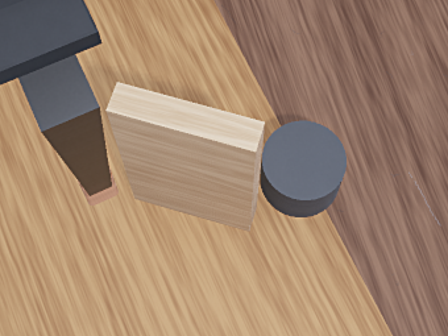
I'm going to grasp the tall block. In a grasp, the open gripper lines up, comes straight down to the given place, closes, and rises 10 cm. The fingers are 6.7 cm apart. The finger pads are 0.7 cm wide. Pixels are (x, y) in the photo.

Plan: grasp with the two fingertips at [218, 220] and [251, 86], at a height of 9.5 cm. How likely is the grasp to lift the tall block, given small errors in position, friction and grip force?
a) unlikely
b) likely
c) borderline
b
